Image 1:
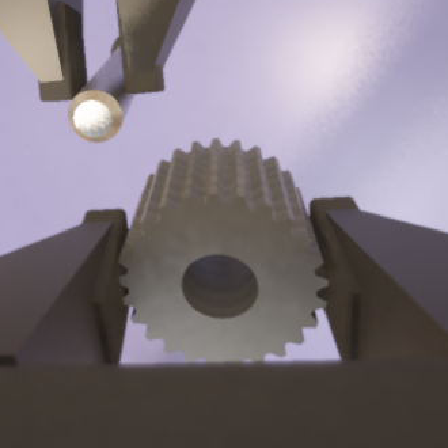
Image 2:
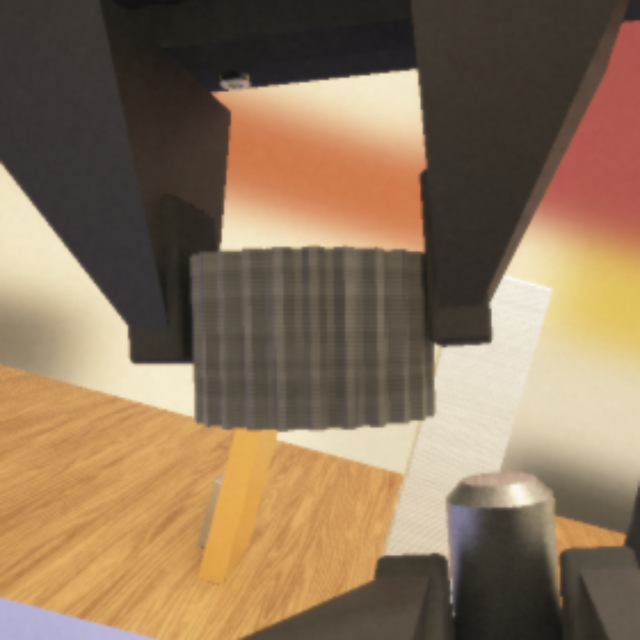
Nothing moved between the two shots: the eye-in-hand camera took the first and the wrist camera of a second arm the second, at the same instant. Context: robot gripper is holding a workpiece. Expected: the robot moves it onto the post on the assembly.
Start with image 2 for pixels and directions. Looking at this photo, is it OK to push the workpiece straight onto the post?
Not yet. Tilt the workpiece's tail end 3 deg to the left, pivoting on its leading end. Shift the workpiece 22 mm to the right and 23 mm nearer to the camera. Then guide it straight on.
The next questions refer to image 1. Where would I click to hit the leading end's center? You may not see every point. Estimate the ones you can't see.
(220, 213)
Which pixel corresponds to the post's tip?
(93, 119)
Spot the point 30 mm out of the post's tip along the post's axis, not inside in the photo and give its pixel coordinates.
(48, 189)
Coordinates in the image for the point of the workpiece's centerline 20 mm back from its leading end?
(219, 279)
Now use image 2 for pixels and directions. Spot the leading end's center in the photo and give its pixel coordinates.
(317, 415)
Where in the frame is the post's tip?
(497, 478)
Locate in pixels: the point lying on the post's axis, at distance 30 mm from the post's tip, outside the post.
(479, 204)
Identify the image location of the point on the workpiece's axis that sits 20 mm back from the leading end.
(314, 271)
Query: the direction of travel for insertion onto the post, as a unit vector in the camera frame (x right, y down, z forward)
[0.07, 1.00, 0.04]
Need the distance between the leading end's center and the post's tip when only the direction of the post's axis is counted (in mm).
6 mm
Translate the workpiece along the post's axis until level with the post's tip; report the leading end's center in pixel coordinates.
(320, 459)
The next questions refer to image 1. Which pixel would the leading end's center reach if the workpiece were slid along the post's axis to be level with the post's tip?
(219, 198)
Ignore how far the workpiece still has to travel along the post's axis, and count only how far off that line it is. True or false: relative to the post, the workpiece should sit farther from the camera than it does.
False
